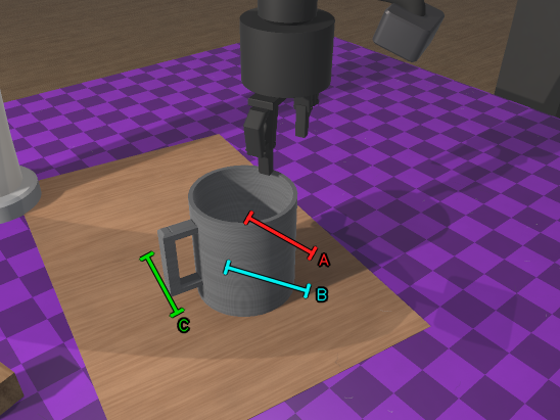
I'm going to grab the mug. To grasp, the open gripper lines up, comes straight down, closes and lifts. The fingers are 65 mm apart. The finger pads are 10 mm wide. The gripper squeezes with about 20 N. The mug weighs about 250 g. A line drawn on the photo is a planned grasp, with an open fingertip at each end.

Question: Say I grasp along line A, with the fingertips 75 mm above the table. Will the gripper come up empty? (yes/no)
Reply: no
